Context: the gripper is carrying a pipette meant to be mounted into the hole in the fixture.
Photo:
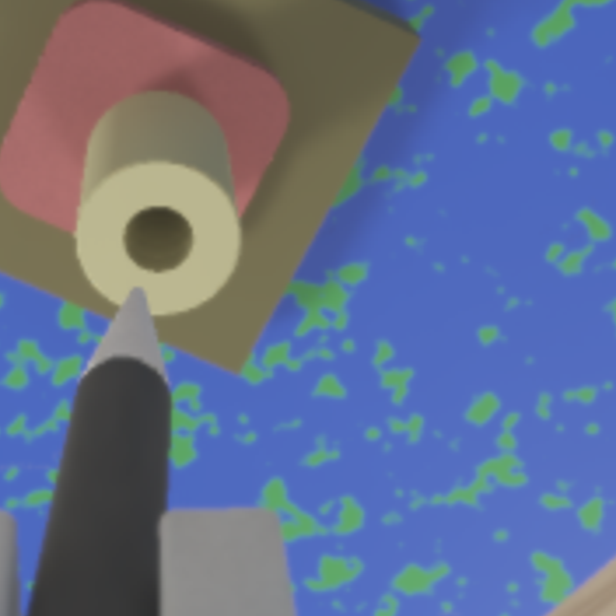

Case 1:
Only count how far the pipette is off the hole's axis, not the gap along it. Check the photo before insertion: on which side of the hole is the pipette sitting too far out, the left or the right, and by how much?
The left, 3 mm
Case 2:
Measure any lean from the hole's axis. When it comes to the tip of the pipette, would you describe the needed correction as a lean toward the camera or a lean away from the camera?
Toward
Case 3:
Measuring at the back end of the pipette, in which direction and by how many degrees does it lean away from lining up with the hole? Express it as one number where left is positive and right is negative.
+2°
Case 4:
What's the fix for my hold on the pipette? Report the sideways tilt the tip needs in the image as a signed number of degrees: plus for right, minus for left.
-2°
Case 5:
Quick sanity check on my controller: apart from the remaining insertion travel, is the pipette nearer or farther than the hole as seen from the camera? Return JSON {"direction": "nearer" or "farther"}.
{"direction": "nearer"}
